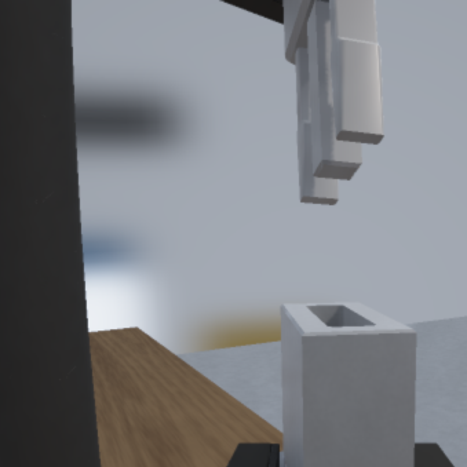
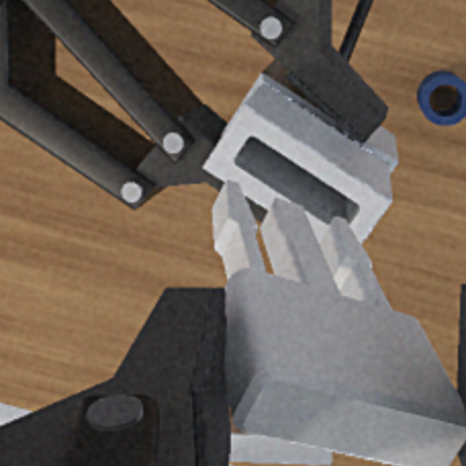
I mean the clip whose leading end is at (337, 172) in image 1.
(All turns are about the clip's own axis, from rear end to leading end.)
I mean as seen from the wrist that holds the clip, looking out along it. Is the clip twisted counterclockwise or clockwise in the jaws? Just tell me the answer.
clockwise
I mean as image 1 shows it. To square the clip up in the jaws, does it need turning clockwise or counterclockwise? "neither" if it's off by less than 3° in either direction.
clockwise
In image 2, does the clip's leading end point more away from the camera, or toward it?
away
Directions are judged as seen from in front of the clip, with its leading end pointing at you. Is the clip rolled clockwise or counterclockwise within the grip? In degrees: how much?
counterclockwise, 27°
